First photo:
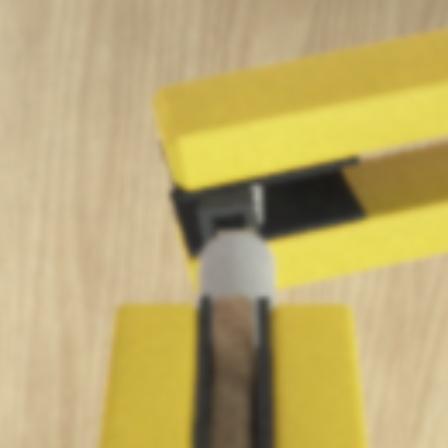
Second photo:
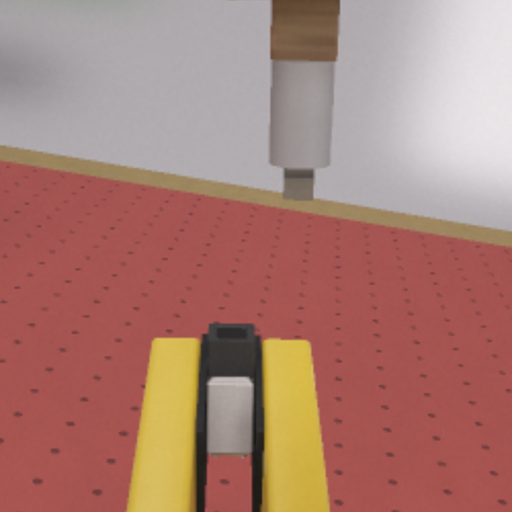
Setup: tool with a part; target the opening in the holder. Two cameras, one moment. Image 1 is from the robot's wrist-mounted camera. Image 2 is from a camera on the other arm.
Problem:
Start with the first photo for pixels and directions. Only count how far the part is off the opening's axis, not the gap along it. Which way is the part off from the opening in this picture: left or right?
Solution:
right

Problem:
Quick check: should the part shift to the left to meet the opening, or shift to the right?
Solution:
It should shift to the left.

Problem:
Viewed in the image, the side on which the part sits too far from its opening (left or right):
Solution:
Right

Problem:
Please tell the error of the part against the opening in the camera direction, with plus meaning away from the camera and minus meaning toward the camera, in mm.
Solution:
-11.4 mm

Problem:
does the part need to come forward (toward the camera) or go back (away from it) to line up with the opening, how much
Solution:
back, 11.4 mm
